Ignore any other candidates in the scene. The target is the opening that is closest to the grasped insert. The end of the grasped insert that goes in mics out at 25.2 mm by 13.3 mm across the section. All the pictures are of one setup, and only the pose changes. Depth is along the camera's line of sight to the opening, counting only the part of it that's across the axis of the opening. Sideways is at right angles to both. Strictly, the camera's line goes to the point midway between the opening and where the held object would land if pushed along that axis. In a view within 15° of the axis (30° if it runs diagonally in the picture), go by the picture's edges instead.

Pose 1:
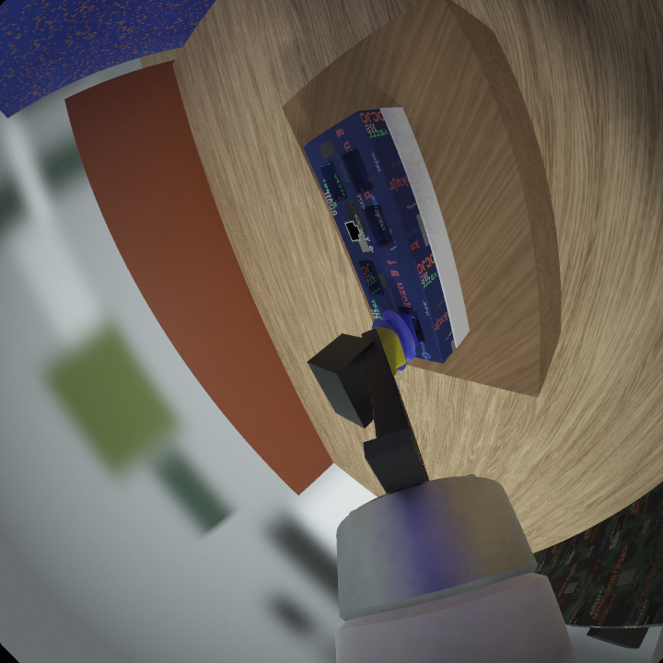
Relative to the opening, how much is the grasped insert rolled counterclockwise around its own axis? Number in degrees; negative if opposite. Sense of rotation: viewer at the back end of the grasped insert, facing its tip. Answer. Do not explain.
0
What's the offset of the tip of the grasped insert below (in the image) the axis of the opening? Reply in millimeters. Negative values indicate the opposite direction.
0.0
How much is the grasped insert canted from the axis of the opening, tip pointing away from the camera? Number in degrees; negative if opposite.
0

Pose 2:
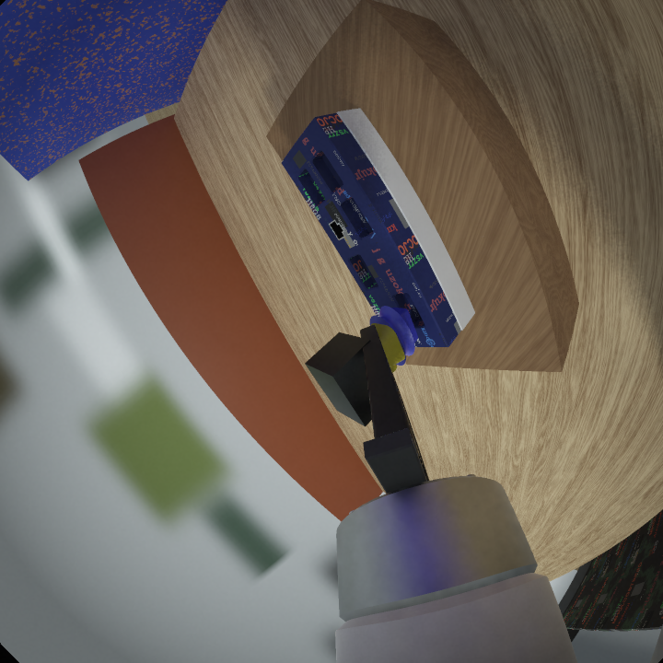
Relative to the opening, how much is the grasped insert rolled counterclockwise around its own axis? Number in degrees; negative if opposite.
-12
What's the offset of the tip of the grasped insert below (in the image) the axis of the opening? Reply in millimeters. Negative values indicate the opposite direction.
4.0
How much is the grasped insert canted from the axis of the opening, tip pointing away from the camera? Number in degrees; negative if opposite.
-2
